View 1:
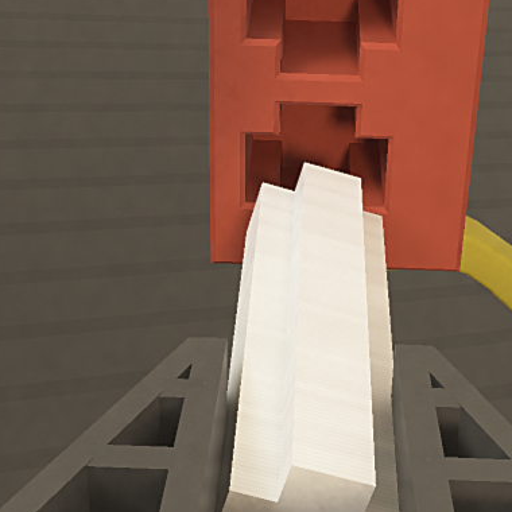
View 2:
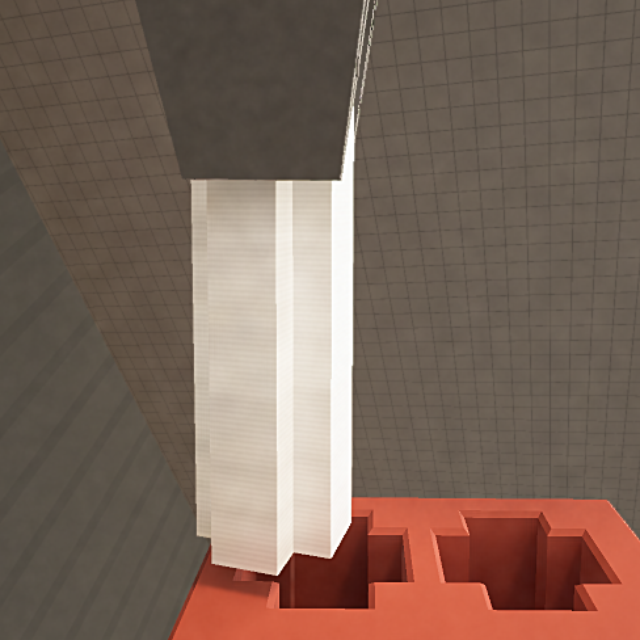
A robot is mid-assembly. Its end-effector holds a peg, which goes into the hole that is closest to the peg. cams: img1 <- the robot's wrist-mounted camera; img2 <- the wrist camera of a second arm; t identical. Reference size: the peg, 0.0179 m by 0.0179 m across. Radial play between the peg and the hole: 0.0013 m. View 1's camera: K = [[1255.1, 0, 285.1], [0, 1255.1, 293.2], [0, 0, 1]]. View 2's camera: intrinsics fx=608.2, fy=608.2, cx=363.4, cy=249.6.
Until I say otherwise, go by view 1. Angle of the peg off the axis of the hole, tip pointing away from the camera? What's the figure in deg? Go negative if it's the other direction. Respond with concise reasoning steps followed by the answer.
If it were straight, the peg would be seen about 28° from end-on
It's seen about 28° from end-on
Its tail end leans 28 - 28 = 0°
Final answer: 0
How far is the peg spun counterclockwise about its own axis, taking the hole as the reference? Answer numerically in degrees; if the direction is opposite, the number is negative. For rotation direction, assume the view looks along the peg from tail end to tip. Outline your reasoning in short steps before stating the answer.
Across its tip, its midline runs from [254, 207] to [372, 240]
Matched to the hole, that would run from [252, 222] to [375, 226]
So it's rolled about 15° clockwise
Final answer: -15
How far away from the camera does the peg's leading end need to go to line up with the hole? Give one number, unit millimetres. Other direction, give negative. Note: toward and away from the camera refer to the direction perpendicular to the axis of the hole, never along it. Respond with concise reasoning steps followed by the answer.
View 1: tip at [314, 224], hole at [315, 173]
View 2: tip at [275, 529], hole at [326, 552]
Let g be the gap along the axis, d the offset away from view 1's camera, and s the offset to the right in view 1
s ≈ 0.0 mm
In view 1 it looks 7.3 mm out along the axis: 0.43 g + 0.9 d = 7.3
In view 2 it looks 2.8 mm out along the axis: 0.85 g + 0.02 d - 0.52 s = 2.8
Solving: g = 3.1 mm, d = 6.6 mm
Final answer: -6.6
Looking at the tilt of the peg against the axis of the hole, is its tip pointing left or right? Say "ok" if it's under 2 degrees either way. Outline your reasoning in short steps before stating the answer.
Tip at [314, 224]
50 mm back along its center line: [308, 433]
If it were straight, that would be at [308, 433]
The difference has a component of 0.0 px right
At about 9.03 px/mm, that's 0.0 / 9.03 = 0.0 mm
Its tail end leans asin(0.0 / 50) = 0° that way
Final answer: ok
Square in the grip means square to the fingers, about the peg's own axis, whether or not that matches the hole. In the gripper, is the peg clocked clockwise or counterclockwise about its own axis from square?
clockwise
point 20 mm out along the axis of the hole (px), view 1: [314, 238]
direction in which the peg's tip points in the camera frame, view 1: [0.03, -0.51, 0.86]
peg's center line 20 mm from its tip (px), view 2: [274, 378]
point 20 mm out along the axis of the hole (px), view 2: [327, 402]
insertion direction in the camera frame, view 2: [-0.01, 1.00, 0.09]
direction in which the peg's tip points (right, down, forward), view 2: [-0.01, 1.00, 0.09]
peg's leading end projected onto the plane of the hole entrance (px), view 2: [275, 551]
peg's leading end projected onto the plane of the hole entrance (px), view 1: [314, 214]
